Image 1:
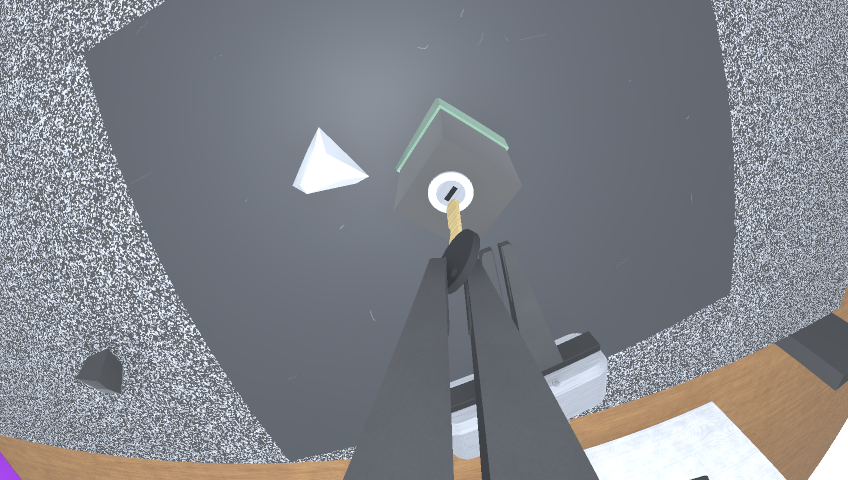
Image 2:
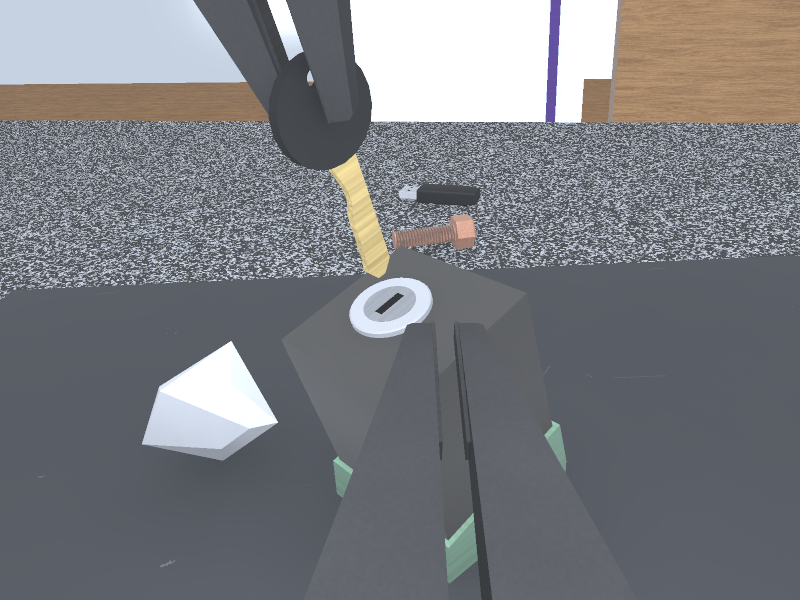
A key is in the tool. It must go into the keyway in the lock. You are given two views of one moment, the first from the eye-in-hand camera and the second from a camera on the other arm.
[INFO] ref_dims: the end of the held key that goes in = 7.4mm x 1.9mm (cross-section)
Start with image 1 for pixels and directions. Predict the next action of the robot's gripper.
It's lined up and straight, so push it straight in.
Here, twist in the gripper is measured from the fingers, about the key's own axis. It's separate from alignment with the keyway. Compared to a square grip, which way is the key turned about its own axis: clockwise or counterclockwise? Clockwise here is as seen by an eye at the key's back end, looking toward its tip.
Clockwise
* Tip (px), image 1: (451, 202)
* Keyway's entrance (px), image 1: (450, 193)
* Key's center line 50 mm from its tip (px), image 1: (458, 274)
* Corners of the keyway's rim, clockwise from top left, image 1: (453, 185), (458, 188), (448, 201), (443, 199)
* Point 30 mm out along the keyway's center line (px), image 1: (454, 228)
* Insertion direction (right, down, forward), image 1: [0.00, -0.56, 0.83]
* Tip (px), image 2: (379, 274)
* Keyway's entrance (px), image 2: (389, 303)
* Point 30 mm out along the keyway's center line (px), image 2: (353, 200)
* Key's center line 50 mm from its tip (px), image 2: (310, 75)
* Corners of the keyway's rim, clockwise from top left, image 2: (374, 311), (397, 292), (404, 295), (381, 314)
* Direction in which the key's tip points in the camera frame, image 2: [0.25, 0.77, 0.59]
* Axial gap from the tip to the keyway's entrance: 0.90 cm
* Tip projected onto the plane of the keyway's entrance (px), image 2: (389, 302)
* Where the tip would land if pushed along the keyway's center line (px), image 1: (450, 193)
